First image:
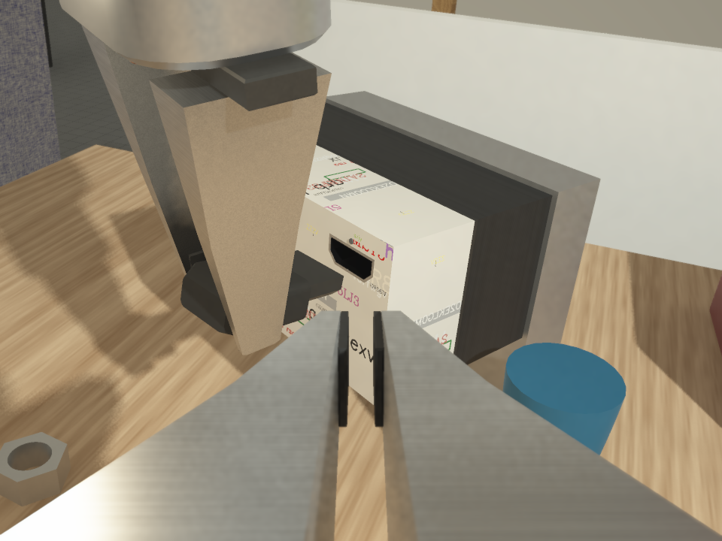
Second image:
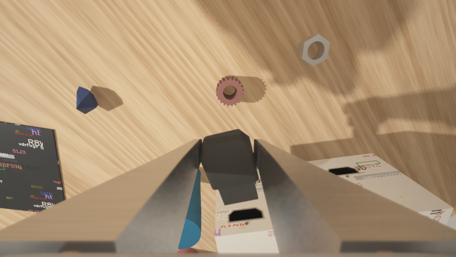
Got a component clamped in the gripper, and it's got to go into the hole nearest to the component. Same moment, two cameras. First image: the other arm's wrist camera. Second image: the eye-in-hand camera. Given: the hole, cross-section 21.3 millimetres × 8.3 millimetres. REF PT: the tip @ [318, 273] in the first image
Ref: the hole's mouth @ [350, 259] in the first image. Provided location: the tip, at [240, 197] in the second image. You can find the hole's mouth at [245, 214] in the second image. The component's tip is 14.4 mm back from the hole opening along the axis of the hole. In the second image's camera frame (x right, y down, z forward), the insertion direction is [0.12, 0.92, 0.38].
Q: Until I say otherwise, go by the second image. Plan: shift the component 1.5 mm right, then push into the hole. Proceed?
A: Not yet. Swing the component's tail end 7 degrees right and 8 degrees away from the camera, pivoting on its tip. Then make that move, and push it straight in.
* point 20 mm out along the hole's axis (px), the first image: [301, 275]
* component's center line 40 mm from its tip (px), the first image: [219, 299]
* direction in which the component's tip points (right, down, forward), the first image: [0.65, -0.18, 0.74]
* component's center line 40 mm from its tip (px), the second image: [224, 146]
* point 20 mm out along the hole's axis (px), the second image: [242, 190]
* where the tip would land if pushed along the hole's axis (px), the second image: [243, 214]
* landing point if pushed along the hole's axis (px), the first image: [353, 262]
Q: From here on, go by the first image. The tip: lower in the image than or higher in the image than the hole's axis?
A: lower
